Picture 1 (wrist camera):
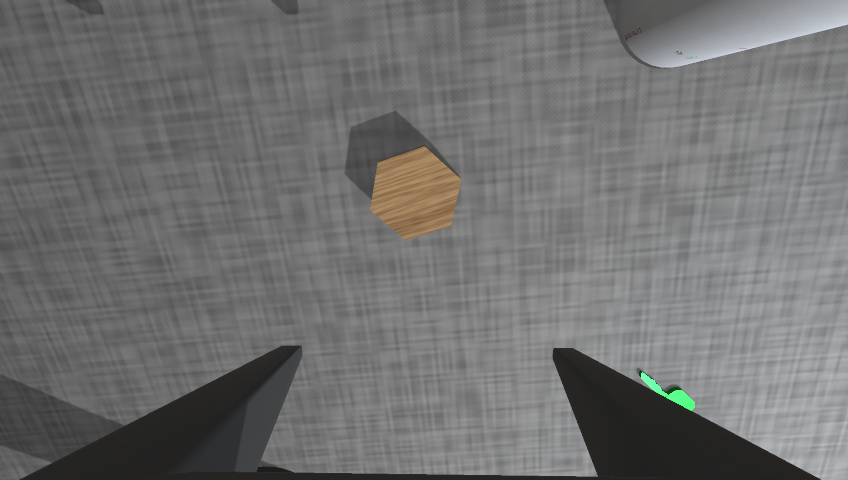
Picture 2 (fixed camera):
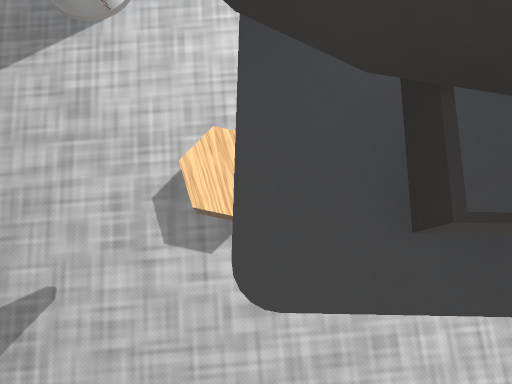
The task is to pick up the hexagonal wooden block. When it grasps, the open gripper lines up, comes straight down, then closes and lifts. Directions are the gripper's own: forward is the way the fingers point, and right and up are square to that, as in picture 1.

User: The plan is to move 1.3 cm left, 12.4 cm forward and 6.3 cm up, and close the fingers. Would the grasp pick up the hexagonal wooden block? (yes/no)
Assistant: no

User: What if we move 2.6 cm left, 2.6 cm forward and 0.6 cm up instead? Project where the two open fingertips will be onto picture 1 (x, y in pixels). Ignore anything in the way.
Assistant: (258, 299) and (469, 301)

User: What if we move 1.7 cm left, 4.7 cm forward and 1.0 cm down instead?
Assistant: (300, 311) and (481, 312)
